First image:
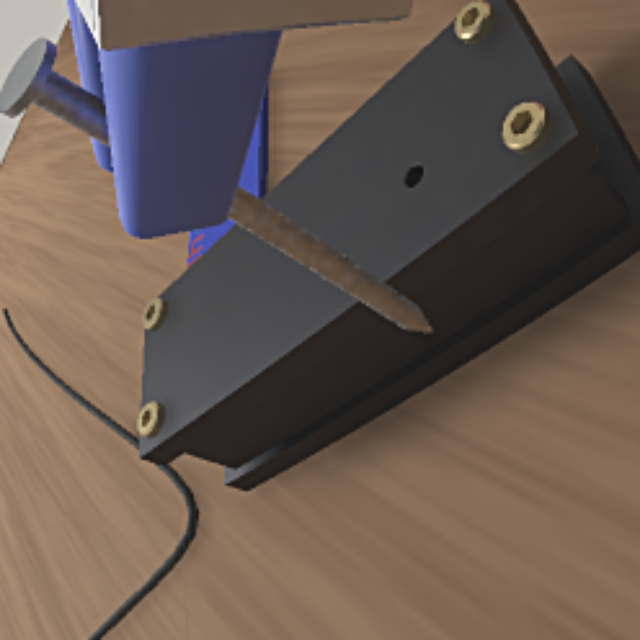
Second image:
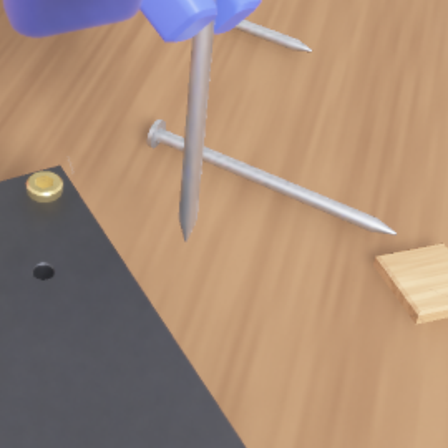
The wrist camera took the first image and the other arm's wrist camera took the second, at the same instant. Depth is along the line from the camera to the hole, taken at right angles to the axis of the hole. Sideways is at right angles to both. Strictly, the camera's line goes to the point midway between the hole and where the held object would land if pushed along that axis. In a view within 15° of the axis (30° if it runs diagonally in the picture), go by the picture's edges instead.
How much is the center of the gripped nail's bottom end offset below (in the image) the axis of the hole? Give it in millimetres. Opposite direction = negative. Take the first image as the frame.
16.3
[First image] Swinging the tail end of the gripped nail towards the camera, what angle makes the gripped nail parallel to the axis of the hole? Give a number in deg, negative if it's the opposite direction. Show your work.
If it were straight, the gripped nail would be seen about 47° from end-on
It's seen about 40° from end-on
Its tail end leans 47 - 40 = 7° closer to the camera, so its tip points farther from the camera
Answer: -7
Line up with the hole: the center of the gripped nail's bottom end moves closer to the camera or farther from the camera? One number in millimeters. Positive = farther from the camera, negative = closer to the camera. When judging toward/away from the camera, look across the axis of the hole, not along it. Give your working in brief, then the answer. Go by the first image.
The first image: tip at [431, 331], hole at [413, 175]
The second image: tip at [185, 241], hole at [43, 271]
Let g be the gap along the axis, d the offset away from the first image's camera, and s the offset downward in the first image
s ≈ 16.3 mm
In the first image it looks -12.4 mm out along the axis: 0.81 g + 0.59 d - 0.05 s = -12.4
In the second image it looks 4.9 mm out along the axis: 0.69 g - 0.59 d - 0.42 s = 4.9
Solving: g = 0.1 mm, d = -19.8 mm
Answer: 19.8
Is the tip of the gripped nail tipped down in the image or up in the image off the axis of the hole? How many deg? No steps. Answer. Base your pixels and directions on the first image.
down, 5°
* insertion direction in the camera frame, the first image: [0.84, 0.34, 0.42]
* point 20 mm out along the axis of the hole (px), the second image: [42, 181]
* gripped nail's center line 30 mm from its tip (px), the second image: [198, 86]
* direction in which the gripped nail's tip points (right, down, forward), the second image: [0.01, 0.87, 0.49]
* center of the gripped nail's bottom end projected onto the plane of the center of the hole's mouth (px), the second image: [185, 241]
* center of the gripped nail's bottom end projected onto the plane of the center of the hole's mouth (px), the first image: [432, 331]
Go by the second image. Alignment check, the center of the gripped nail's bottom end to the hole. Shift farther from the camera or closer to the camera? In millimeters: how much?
closer, 9.2 mm
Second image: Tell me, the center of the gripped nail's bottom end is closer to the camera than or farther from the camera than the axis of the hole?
farther
